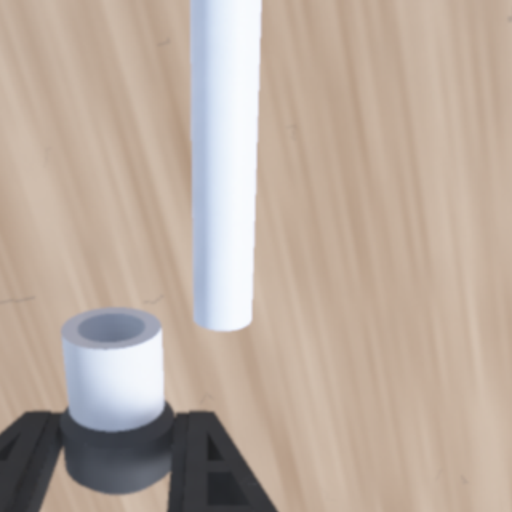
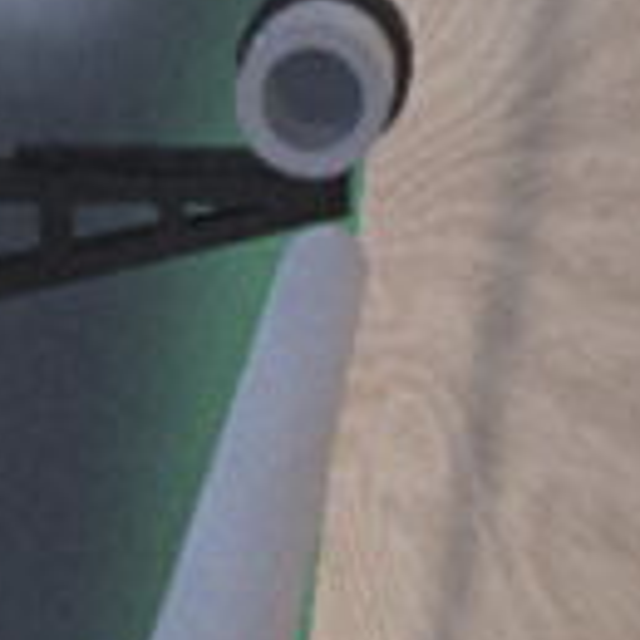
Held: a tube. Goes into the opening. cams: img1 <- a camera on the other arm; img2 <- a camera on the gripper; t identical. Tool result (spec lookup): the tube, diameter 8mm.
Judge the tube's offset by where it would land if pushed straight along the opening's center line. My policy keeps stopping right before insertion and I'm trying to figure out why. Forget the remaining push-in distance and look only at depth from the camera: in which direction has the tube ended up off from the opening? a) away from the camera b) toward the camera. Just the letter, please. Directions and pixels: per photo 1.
a

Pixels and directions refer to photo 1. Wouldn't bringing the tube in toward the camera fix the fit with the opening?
Yes

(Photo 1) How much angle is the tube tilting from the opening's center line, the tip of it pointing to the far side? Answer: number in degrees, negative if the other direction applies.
0

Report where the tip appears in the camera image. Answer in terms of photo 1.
(222, 318)

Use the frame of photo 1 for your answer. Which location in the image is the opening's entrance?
(111, 327)

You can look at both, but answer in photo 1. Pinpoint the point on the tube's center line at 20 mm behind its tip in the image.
(223, 173)

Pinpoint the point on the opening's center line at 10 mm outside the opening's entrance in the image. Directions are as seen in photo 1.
(106, 258)

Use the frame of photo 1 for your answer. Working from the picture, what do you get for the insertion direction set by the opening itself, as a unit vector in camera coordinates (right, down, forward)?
[0.00, 0.87, 0.49]

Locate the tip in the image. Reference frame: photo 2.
(325, 270)

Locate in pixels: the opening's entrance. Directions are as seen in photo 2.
(312, 100)

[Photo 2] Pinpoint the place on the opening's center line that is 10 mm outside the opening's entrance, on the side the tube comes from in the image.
(303, 122)

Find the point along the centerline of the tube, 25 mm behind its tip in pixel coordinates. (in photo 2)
(304, 349)

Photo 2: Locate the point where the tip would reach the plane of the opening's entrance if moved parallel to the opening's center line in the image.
(326, 268)

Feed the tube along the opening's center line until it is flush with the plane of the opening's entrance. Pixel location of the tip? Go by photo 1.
(222, 322)

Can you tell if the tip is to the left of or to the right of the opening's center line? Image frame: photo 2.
right
